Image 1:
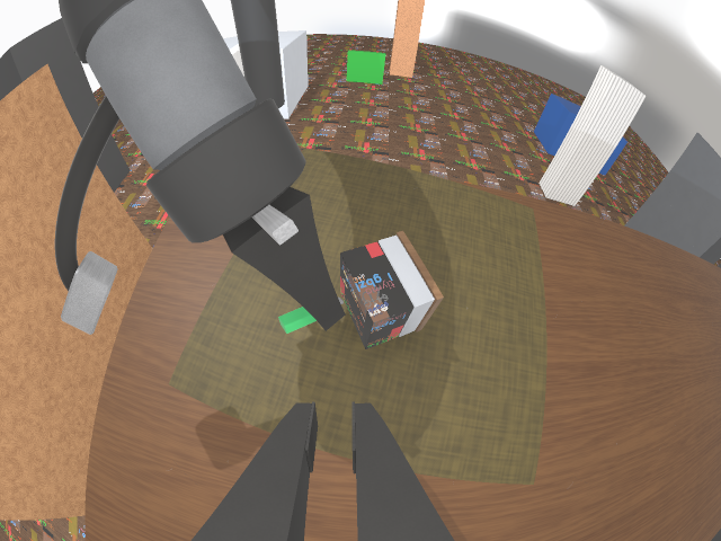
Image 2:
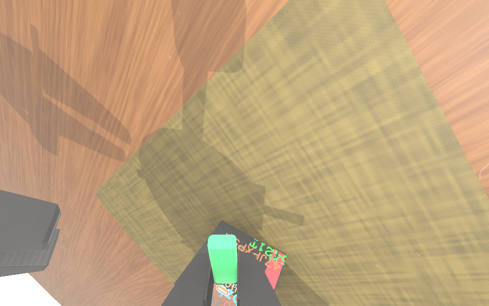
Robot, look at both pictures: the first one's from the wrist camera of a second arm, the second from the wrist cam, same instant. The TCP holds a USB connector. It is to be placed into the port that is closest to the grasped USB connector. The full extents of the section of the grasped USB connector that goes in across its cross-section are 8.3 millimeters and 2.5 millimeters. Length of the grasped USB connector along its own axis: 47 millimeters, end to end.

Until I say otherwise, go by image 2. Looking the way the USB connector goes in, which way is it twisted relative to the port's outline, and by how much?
Counterclockwise, 28°
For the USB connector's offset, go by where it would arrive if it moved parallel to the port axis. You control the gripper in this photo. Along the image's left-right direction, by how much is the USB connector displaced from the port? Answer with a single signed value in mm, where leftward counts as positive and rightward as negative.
-1.0 mm
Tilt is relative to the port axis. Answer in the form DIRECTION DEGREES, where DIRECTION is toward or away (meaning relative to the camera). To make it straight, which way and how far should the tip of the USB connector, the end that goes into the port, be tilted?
toward 6
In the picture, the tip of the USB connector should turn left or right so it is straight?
left
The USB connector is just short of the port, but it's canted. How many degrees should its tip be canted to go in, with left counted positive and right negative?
+10°
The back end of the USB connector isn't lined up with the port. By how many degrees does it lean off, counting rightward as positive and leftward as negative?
-10°
